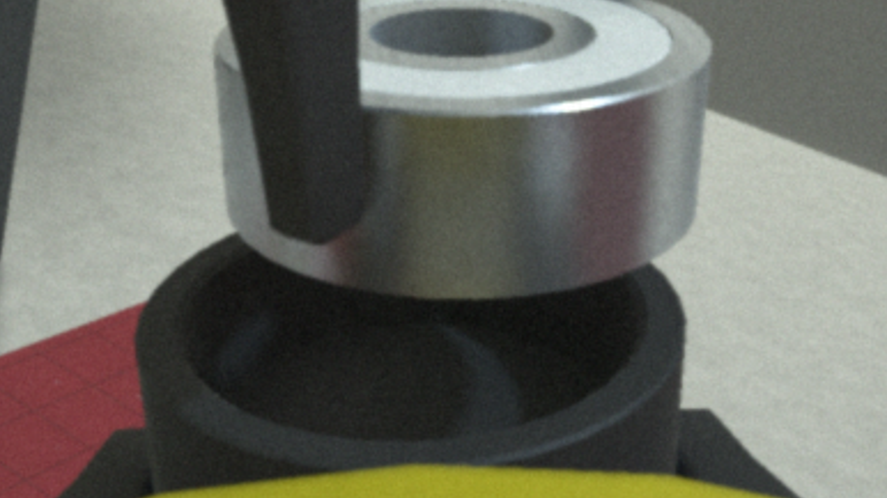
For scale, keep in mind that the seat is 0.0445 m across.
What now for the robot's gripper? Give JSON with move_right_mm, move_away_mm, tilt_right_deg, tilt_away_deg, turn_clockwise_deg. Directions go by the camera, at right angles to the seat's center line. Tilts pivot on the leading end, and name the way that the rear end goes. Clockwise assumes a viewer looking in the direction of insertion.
{"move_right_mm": -5.0, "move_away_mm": -0.6, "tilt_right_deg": -1, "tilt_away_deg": 0, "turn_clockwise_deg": 0}

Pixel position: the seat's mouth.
(411, 301)

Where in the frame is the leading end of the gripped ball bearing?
(460, 187)

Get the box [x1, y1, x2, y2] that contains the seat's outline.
[180, 209, 639, 435]

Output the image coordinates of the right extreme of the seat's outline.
(637, 297)

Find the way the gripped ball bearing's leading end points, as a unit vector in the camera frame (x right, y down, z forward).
[0.00, 0.92, 0.39]

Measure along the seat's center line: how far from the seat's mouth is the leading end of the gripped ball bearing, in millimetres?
12 mm

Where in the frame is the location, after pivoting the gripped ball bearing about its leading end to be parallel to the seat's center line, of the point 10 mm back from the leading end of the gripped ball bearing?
(459, 86)

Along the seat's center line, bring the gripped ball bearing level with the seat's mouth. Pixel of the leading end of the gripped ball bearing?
(461, 297)

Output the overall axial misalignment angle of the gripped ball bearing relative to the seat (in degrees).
1
